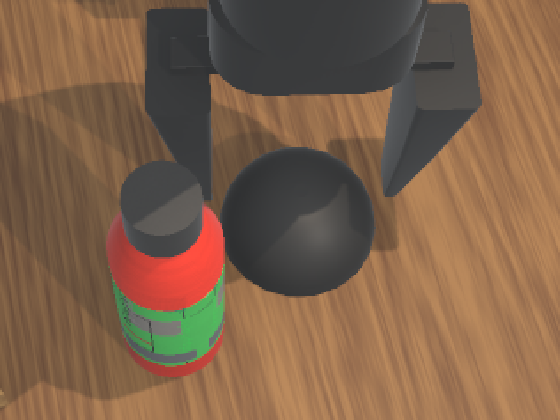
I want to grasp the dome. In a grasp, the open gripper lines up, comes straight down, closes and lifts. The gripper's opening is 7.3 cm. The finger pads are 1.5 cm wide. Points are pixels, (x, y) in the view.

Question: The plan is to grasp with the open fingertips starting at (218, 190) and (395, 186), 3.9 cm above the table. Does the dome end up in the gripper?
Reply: No
